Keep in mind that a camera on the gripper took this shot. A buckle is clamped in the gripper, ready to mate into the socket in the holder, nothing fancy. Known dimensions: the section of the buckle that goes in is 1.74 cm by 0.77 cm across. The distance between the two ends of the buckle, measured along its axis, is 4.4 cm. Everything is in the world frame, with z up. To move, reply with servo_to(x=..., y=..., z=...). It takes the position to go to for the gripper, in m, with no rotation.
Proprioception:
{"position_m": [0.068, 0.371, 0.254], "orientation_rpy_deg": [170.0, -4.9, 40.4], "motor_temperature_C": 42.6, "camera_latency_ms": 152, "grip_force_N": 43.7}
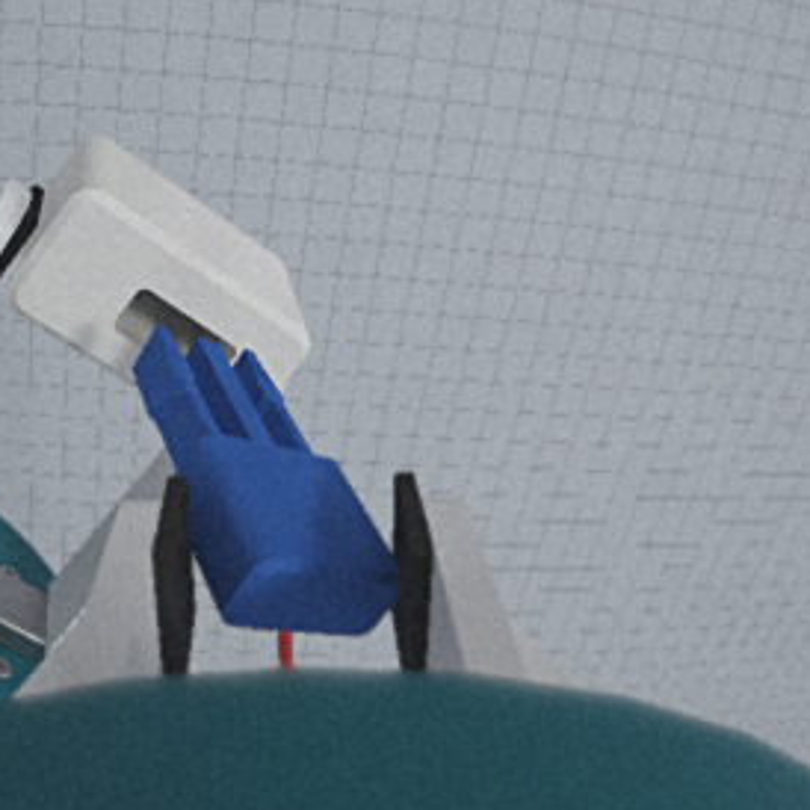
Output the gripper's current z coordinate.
0.254 m
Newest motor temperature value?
42.6 C
